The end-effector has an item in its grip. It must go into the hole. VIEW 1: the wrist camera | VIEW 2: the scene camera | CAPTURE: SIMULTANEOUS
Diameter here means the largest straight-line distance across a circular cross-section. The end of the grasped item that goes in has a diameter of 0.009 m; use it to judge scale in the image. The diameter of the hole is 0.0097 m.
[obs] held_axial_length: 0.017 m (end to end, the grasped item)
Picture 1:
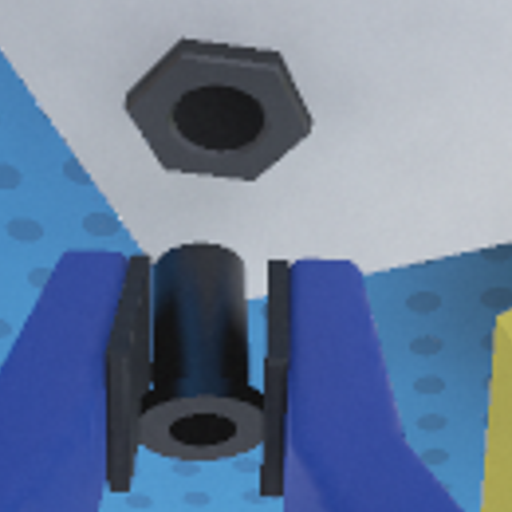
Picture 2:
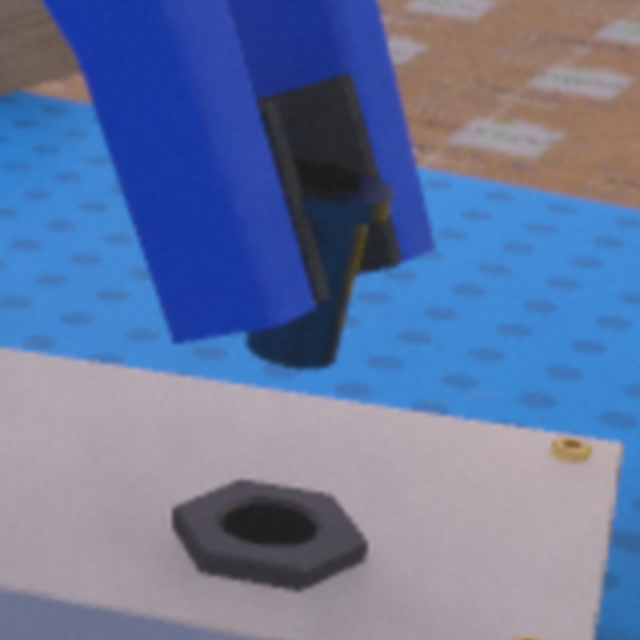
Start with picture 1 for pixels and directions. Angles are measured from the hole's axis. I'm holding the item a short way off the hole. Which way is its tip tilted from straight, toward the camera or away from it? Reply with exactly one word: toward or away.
toward
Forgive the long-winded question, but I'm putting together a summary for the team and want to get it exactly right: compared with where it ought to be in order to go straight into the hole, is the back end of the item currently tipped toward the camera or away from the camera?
Away
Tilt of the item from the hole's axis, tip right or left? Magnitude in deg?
5° left
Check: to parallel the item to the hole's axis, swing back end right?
No
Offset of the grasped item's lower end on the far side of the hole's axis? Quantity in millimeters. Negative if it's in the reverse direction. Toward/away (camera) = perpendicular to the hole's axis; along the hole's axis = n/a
0.8
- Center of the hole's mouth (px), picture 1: (218, 122)
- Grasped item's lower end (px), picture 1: (199, 270)
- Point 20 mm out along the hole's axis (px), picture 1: (207, 267)
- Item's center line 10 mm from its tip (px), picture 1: (201, 358)
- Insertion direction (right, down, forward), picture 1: [0.02, -0.76, 0.65]
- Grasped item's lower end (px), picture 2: (290, 350)
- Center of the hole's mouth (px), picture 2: (269, 521)
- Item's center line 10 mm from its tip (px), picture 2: (312, 255)
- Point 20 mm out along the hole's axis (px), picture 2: (288, 343)
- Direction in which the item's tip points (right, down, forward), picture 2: [-0.10, 0.88, 0.47]
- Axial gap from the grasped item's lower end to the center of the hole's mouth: 19.8 mm
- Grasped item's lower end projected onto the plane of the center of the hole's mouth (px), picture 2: (271, 526)
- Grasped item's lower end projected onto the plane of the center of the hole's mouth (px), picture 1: (211, 127)
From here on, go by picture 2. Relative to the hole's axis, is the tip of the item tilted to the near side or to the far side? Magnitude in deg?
2° to the near side
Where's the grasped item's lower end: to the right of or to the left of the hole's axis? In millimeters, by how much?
0.3 mm right
